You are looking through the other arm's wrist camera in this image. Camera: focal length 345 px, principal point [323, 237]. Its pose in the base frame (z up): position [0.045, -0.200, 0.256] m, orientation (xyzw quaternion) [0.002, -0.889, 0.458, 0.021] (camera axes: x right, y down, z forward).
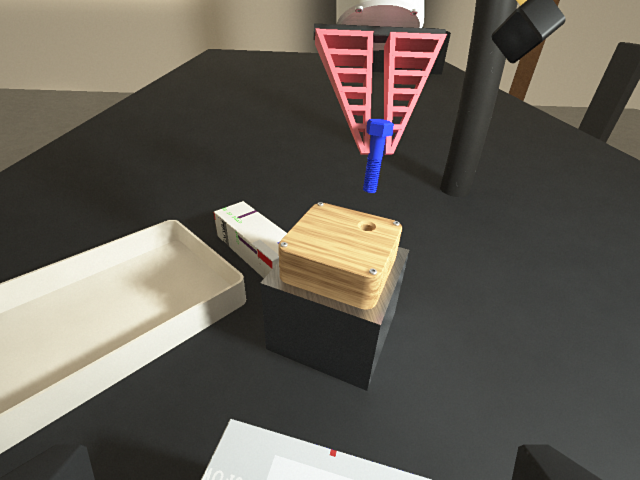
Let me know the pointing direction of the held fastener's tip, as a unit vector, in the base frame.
[0.05, 0.11, -0.99]

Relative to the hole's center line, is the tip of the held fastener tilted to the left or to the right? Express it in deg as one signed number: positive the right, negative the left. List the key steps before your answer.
Tip at [369, 190]
30 mm back along its center line: [376, 149]
If it were straight, that would be at [374, 150]
The difference has a component of 1.2 px to the right
At about 1.49 px/mm, that's 1.2 / 1.49 = 0.8 mm
Its upper end leans asin(0.8 / 30) = 2° that way, so its tip points to the left
So: -2

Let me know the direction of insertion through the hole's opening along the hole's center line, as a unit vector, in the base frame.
[0.00, 0.00, -1.00]

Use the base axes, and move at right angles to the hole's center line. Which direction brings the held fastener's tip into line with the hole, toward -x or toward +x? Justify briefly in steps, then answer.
Move to the right ≈ 1.5 mm, along [-0.98, 0.19, 0.00]
Move further from the camera ≈ 1.8 mm, along [-0.19, -0.98, 0.00]
x: 1.5 × -0.98 + 1.8 × -0.19 = -1.8 mm
So: -x

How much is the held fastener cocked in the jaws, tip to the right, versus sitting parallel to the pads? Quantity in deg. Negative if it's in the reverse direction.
-3

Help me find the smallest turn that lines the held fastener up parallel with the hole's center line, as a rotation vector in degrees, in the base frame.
[-7, 3, 0]

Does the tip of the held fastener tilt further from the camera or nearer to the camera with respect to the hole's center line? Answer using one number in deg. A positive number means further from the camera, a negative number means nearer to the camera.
-7

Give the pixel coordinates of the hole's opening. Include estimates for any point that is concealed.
[366, 225]

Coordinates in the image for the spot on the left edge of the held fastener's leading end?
[362, 189]

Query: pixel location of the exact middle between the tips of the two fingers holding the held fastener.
[376, 154]

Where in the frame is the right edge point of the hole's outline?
[373, 226]

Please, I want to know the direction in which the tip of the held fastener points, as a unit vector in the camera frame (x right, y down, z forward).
[-0.09, 0.87, 0.48]

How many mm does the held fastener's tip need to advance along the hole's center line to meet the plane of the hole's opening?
31.7 mm

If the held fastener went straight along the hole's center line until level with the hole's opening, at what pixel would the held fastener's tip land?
[364, 226]
